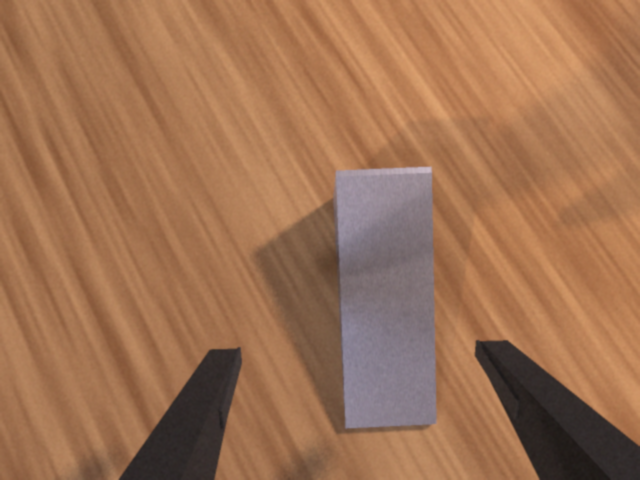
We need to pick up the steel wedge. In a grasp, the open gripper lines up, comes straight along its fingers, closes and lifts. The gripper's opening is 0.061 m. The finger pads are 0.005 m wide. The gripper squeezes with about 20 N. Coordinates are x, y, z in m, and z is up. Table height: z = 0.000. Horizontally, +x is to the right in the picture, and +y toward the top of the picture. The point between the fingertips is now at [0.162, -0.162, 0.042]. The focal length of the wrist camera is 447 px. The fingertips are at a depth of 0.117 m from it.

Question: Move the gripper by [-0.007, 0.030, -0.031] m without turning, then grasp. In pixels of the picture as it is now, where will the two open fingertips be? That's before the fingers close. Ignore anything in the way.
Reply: [238, 261] and [416, 255]

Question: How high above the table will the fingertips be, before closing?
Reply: 0.011 m

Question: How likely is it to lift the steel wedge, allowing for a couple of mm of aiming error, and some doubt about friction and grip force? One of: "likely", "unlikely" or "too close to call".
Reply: unlikely
